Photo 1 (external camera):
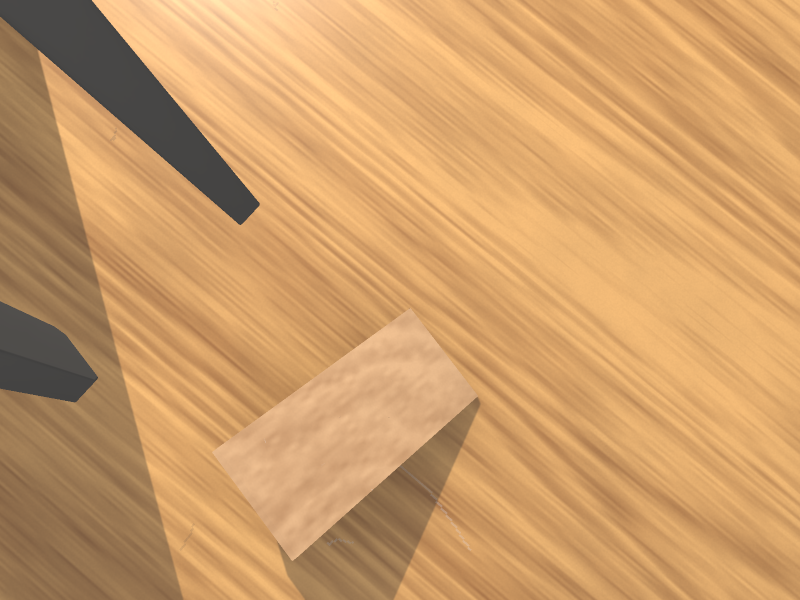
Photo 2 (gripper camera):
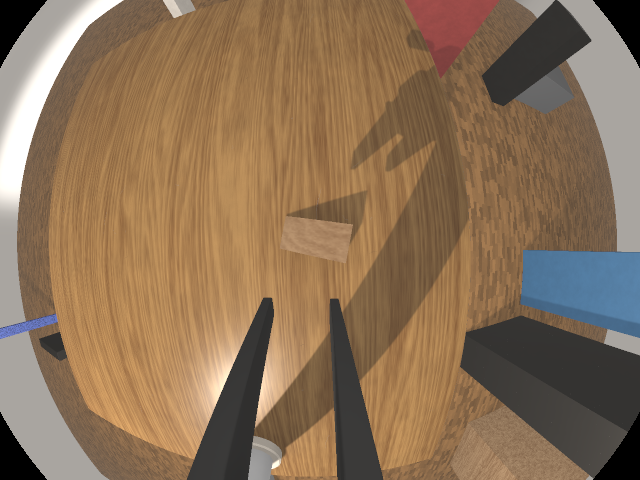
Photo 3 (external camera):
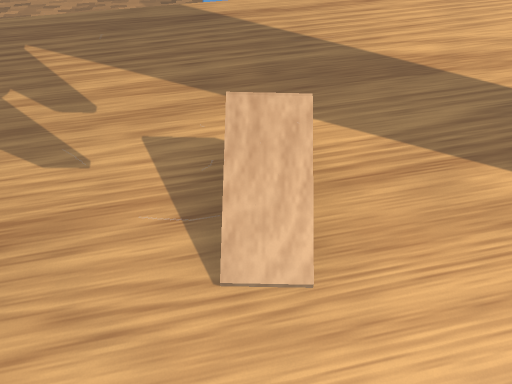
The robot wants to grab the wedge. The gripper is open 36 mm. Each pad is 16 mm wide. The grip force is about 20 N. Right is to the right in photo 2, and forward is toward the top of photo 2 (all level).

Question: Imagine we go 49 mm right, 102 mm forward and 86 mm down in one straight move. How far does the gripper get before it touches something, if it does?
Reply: All the way
